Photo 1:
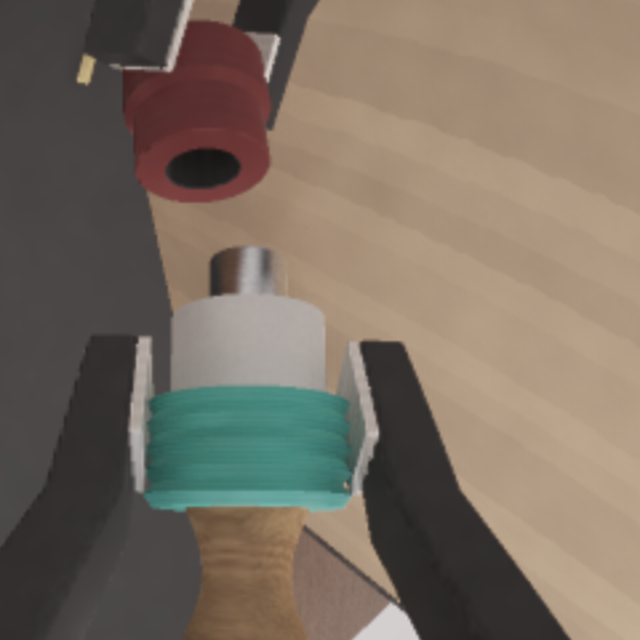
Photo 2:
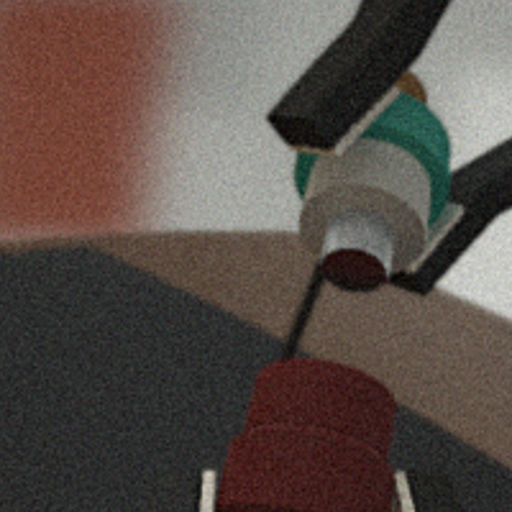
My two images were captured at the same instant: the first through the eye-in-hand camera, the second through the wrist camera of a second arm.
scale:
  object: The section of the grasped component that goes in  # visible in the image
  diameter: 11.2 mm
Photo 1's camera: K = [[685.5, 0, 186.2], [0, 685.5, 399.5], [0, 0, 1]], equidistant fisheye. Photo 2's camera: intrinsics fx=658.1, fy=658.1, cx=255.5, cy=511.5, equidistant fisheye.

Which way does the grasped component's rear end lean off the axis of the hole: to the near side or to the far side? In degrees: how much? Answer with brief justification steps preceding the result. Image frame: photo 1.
If it were straight, the grasped component would be seen about 65° from end-on
It's seen about 67° from end-on
Its rear end leans 67 - 65 = 2° to the far side, so its tip points to the near side
Answer: far side, 2°

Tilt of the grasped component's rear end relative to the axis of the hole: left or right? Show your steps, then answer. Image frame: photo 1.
Tip at (247, 261)
50 mm back along its center line: (245, 620)
If it were straight, that would be at (282, 620)
The difference has a component of 36.9 px left
At about 7.68 px/mm, that's 36.9 / 7.68 = 4.8 mm
Its rear end leans asin(4.8 / 50) = 6° that way, so its tip points right
Answer: left

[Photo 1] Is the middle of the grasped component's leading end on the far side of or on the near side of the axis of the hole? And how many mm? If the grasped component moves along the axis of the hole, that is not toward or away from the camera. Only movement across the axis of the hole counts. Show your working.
Photo 1: tip at (247, 261), hole at (203, 169)
Photo 2: tip at (353, 271), hole at (326, 392)
Let g be the gap along the axis, d the offset away from photo 1's camera, and s the offset to the right in photo 1
s ≈ 5.2 mm
In photo 1 it looks 13.6 mm out along the axis: 0.83 g + 0.55 d - 0.02 s = 13.6
In photo 2 it looks 0.6 mm across the axis (right is positive): -0.87 d - 0.5 s = 0.6
Solving: g = 18.9 mm, d = -3.7 mm
Answer: near side, 3.7 mm
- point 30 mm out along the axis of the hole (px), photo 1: (219, 345)
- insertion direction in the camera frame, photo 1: [-0.07, -0.97, 0.25]
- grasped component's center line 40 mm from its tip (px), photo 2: (381, 128)
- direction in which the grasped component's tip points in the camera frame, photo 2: [-0.23, 0.91, -0.34]
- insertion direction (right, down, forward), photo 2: [-0.21, 0.95, -0.24]
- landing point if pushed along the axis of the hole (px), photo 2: (333, 375)
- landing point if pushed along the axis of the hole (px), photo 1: (234, 153)

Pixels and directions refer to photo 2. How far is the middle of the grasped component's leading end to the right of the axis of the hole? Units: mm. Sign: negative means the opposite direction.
0.6

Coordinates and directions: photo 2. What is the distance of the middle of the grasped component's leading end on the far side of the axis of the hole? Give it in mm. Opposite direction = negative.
-6.4

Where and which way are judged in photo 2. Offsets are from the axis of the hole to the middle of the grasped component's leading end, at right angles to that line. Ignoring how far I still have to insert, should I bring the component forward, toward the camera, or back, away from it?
I should bring it back.
